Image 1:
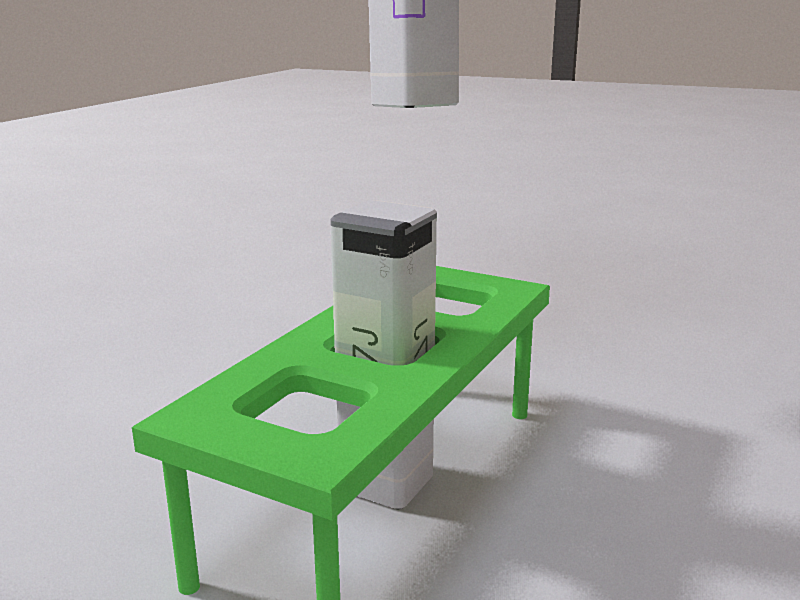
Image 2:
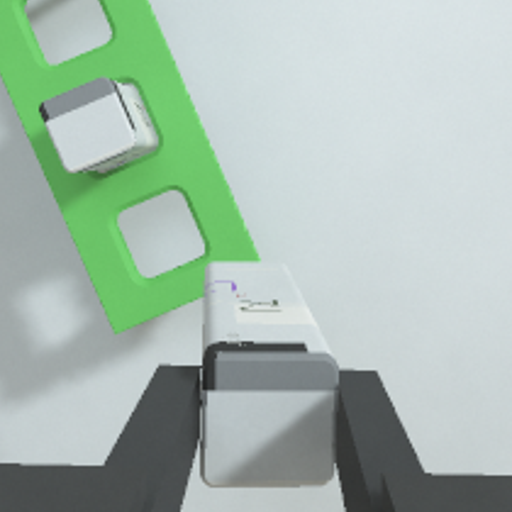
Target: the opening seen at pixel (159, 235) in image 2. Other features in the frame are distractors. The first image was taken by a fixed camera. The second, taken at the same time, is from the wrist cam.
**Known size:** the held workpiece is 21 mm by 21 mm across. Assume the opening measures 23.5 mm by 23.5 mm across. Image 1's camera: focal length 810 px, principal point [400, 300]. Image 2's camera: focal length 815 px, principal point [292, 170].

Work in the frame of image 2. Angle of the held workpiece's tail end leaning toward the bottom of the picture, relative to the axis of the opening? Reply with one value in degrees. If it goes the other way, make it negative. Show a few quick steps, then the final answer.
Leading end at [245, 302]
50 mm back along its center line: [258, 363]
If it were straight, that would be at [237, 353]
The difference has a component of 10.7 px toward the bottom of the picture
At about 5.23 px/mm, that's 10.7 / 5.23 = 2.0 mm
Its tail end leans asin(2.0 / 50) = 2° that way, so its leading end points toward the top of the picture
Answer: 2
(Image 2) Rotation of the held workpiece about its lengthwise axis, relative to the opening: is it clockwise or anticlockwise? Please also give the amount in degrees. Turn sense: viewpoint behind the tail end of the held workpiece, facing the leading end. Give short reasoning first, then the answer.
Across its leading end, its midline runs from [206, 302] to [284, 303]
Matched to the opening, that would run from [209, 318] to [281, 287]
So it's rolled about 25° clockwise
Answer: clockwise, 25°
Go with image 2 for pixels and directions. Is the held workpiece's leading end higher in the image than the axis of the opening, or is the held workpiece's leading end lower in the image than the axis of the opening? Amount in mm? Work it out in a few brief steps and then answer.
Leading end at [245, 302], opening at [159, 235]
Gap along the axis ≈ 52.2 mm
Pushed straight in, it lands at [250, 271]
Its miss has a component of 35.6 px toward the bottom of the picture
Scale that way ≈ 3.17 px/mm
Offset = 35.6 / 3.17 = 11.2 mm
Answer: lower, 11.2 mm
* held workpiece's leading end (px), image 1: [414, 105]
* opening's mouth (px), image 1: [445, 294]
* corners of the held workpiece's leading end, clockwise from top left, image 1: [371, 106], [420, 103], [458, 105], [408, 108]
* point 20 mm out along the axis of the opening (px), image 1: [446, 231]
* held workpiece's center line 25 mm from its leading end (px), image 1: [413, 21]
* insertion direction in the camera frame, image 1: [0.00, 0.93, 0.37]
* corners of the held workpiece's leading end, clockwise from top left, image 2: [207, 263], [285, 265], [283, 341], [205, 340]
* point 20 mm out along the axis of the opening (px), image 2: [149, 243]
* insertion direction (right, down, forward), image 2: [-0.03, -0.03, 1.00]
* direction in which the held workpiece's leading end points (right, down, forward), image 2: [-0.10, -0.07, 0.99]
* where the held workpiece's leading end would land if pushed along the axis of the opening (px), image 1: [414, 263]
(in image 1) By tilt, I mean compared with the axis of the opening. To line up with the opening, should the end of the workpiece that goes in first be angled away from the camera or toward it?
away
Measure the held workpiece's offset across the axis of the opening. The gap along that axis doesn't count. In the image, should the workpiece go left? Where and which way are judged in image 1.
No
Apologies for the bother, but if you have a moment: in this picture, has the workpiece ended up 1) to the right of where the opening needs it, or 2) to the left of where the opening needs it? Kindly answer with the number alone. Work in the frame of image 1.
2
